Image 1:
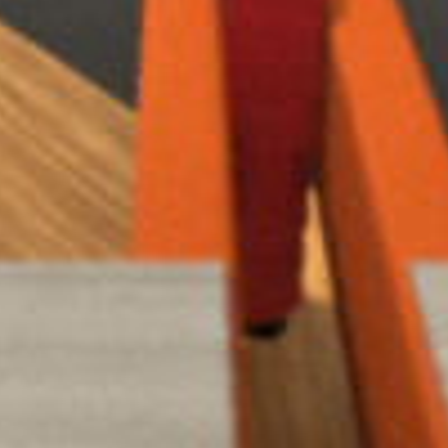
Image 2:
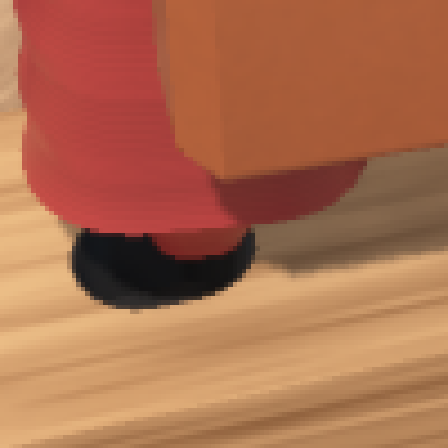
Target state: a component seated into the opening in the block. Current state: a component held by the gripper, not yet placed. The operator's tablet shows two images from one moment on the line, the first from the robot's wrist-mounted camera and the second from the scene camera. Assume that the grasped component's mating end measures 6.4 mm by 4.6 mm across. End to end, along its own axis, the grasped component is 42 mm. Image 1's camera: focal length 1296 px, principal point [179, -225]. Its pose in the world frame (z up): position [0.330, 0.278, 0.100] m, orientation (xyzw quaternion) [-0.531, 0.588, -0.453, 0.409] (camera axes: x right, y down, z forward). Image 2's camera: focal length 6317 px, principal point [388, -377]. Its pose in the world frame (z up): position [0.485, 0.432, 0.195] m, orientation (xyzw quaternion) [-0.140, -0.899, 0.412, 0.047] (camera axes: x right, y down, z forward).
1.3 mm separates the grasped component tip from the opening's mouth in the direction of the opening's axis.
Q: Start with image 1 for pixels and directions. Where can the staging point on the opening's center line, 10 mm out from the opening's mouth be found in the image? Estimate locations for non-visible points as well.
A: [261, 235]
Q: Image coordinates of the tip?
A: [255, 315]
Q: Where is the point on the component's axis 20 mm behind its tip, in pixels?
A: [264, 150]
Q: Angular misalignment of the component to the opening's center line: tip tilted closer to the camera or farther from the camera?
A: Farther
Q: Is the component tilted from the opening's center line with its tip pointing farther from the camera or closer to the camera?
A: Farther
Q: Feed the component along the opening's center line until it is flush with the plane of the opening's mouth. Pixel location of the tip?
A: [255, 325]
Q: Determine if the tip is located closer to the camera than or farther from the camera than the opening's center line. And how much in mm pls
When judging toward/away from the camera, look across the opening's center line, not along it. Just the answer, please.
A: 1.5 mm closer
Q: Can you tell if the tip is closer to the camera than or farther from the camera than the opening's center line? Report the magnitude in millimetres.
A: 1.5 mm closer
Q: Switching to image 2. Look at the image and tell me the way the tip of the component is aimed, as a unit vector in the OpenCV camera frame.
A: [0.01, 0.78, 0.63]
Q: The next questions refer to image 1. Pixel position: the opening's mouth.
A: [259, 316]
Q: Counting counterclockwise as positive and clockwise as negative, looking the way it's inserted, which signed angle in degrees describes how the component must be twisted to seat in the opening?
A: 8°
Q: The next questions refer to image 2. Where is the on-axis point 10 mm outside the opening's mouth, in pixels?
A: [149, 78]
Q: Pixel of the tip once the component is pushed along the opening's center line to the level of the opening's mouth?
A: [199, 256]
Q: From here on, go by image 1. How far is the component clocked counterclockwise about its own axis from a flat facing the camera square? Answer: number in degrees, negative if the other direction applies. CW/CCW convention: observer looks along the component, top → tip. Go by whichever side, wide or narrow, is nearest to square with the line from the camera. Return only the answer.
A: 1
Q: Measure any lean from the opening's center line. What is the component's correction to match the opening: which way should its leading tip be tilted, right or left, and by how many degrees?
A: Right, 2 degrees
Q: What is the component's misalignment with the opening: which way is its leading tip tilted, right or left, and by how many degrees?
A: Left, 2 degrees
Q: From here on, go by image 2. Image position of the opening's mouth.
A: [162, 252]
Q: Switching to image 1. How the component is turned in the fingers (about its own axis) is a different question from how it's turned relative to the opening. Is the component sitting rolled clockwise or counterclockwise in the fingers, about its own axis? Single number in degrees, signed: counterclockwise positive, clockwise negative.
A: -5
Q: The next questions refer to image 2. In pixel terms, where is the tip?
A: [198, 234]
